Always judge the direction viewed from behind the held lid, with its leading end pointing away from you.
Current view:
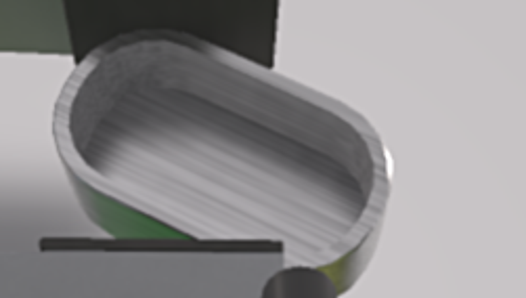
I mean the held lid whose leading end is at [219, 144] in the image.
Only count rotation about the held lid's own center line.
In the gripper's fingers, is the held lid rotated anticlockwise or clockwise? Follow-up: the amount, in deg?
Anticlockwise, 28°
